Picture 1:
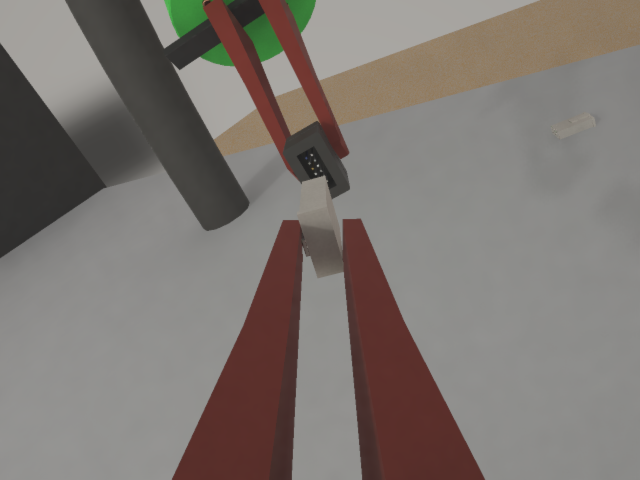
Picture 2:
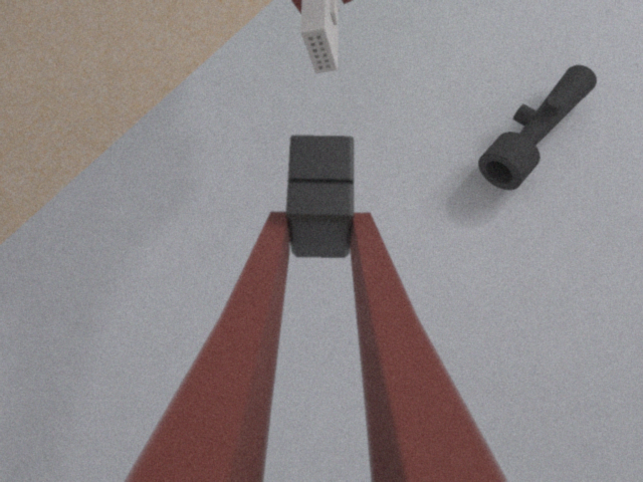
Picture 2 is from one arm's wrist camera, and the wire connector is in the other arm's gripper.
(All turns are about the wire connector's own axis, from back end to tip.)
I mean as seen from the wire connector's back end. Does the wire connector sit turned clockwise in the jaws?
no
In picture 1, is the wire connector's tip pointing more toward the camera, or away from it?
away
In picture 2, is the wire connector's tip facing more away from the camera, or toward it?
toward
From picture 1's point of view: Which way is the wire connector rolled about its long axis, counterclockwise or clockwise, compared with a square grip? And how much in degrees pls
counterclockwise, 14.6°
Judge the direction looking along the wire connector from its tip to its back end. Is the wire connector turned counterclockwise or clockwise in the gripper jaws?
clockwise
